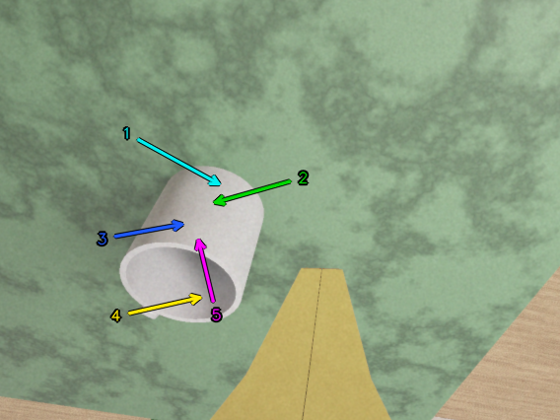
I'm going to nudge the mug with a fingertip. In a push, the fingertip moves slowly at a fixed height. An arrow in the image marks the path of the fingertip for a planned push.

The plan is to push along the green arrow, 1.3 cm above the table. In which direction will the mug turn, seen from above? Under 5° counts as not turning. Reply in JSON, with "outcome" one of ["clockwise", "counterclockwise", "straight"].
{"outcome": "counterclockwise"}
